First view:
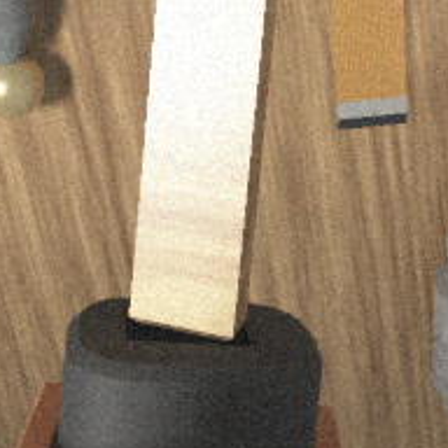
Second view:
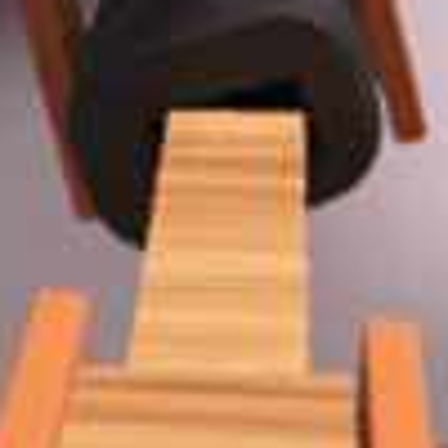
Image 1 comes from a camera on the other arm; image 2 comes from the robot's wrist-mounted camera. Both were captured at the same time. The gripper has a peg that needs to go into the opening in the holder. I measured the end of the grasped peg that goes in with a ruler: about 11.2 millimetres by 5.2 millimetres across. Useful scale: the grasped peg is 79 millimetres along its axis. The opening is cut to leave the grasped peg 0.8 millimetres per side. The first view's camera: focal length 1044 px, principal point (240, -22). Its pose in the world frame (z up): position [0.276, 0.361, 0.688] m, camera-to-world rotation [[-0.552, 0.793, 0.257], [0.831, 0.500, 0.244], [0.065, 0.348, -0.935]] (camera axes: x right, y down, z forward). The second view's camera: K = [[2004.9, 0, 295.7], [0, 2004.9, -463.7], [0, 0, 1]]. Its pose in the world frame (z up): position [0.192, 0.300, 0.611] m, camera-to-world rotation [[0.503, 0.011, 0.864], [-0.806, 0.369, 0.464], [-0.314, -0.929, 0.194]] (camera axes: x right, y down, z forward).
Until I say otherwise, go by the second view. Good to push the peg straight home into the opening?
Not yet. Turn the peg 21° anticlockwise, as seen from its tail end. Then guide it straight in.
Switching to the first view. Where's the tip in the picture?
(187, 324)
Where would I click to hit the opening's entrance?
(187, 326)
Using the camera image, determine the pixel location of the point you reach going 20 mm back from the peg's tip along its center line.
(205, 137)
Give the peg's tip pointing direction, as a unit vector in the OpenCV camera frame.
[-0.09, 0.99, 0.08]
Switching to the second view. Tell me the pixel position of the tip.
(235, 139)
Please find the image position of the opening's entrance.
(235, 137)
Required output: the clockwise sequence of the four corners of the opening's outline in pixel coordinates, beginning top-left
(151, 125), (293, 76), (319, 149), (177, 198)
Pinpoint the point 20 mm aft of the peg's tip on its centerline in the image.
(228, 239)
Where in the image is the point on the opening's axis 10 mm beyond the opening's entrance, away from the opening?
(232, 185)
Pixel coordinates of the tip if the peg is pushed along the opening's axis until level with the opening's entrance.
(236, 138)
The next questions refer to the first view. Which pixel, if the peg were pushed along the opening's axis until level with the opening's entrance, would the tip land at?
(187, 326)
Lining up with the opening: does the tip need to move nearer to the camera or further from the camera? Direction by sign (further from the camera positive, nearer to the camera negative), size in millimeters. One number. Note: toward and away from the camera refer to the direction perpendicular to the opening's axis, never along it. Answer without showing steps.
-0.1
